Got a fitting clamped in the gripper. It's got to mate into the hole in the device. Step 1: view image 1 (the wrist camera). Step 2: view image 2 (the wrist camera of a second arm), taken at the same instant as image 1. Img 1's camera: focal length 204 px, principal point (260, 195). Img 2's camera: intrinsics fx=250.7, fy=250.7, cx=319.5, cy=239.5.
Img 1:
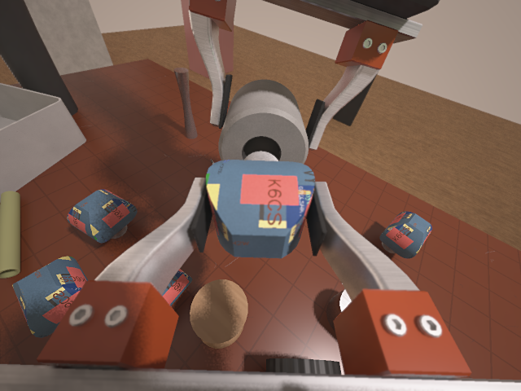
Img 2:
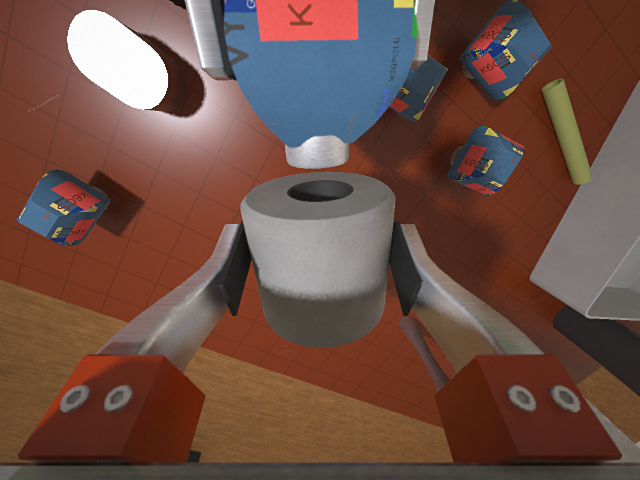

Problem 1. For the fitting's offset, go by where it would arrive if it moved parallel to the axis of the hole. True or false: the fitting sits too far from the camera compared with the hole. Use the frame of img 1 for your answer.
True

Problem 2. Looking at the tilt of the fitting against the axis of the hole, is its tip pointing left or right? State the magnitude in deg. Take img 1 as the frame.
0°
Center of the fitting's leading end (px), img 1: (261, 166)
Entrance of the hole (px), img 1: (261, 154)
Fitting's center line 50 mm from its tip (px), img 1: (258, 237)
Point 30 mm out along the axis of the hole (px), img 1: (260, 186)
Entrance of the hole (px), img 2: (320, 189)
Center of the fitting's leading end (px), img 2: (317, 160)
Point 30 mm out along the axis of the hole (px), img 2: (315, 97)
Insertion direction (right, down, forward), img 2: [0.05, 0.87, 0.49]
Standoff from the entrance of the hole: 10.1 mm
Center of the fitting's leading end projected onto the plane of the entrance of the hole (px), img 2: (319, 188)
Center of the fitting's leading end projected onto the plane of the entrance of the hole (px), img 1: (261, 157)

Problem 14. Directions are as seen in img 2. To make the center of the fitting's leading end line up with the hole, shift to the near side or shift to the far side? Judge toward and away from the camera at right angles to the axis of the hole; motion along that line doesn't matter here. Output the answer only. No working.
Near side

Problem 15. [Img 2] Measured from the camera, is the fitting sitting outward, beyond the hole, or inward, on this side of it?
Outward
